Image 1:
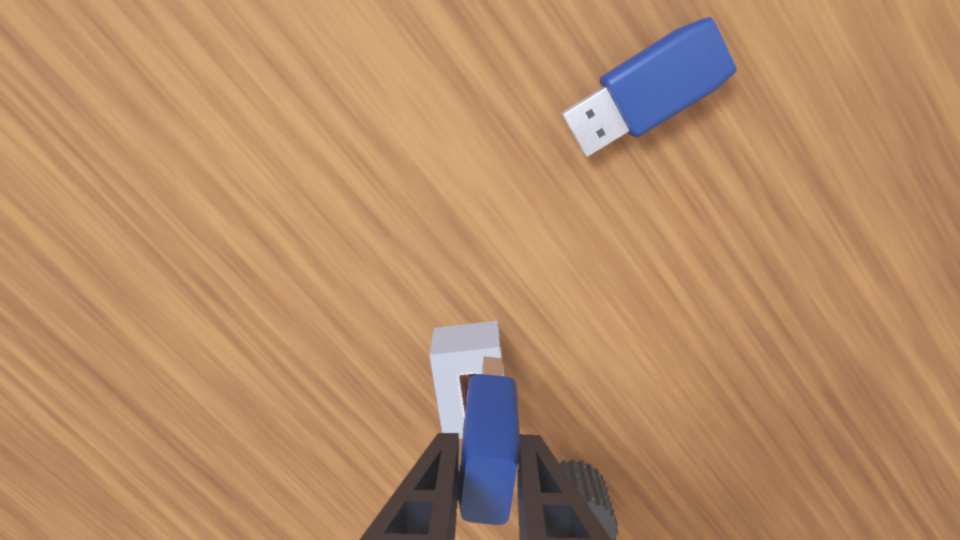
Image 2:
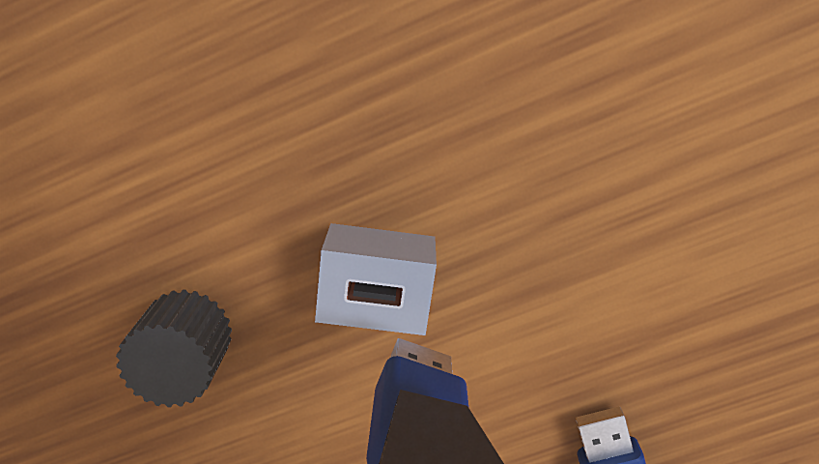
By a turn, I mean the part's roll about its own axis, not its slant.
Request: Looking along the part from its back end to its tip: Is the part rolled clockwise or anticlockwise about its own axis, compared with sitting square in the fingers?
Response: Clockwise
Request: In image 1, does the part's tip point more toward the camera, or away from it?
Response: Away
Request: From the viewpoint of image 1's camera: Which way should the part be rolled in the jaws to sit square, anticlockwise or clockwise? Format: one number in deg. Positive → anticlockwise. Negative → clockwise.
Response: 6
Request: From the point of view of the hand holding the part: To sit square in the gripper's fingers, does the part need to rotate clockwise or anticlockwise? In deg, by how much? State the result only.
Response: 6° anticlockwise
